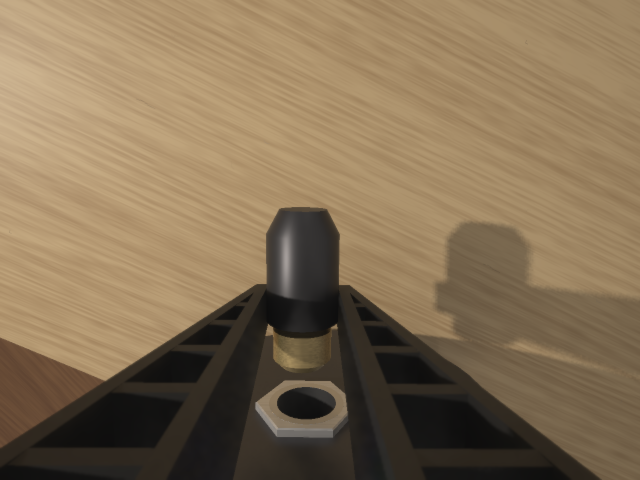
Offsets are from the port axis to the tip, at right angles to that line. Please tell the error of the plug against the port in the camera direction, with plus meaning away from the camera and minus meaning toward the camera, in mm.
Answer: +1 mm
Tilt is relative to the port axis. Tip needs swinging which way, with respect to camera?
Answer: Away from the camera.
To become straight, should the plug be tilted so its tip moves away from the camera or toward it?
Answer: It should be tilted so its tip moves away from the camera.
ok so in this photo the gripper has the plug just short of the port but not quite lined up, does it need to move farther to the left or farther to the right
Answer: farther to the right
